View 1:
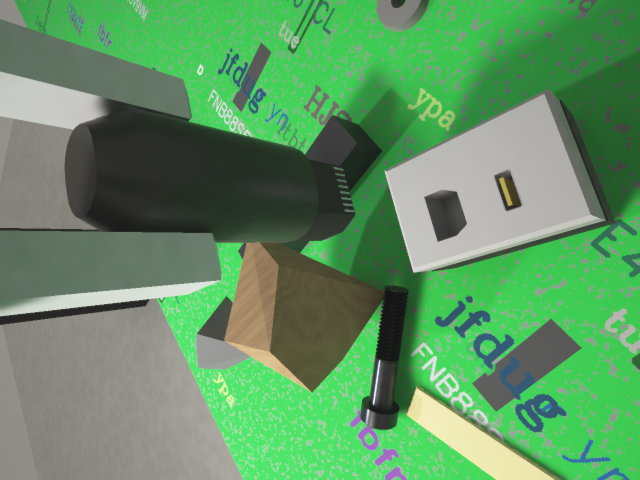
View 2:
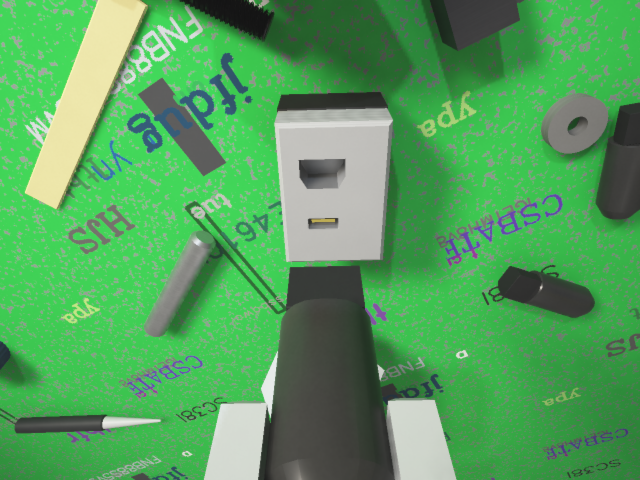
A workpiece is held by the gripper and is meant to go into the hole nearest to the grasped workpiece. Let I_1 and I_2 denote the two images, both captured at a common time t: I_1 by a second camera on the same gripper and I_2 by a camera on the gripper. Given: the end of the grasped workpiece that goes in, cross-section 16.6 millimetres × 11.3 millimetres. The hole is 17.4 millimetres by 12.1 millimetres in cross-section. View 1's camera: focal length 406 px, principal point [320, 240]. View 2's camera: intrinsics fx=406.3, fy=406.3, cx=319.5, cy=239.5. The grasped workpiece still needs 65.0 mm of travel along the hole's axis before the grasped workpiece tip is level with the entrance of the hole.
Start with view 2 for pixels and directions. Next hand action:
It's lined up and straight, so push it straight in.
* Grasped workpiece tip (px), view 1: [331, 199]
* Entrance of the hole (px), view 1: [446, 213]
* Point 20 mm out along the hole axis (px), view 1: [419, 210]
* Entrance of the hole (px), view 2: [322, 174]
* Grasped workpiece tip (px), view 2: [325, 284]
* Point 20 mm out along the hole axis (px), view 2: [322, 198]
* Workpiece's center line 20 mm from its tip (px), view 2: [326, 346]
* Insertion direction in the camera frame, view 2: [0.00, -0.55, 0.84]
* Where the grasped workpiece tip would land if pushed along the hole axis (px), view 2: [322, 174]
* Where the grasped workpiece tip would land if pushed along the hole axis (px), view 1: [446, 213]
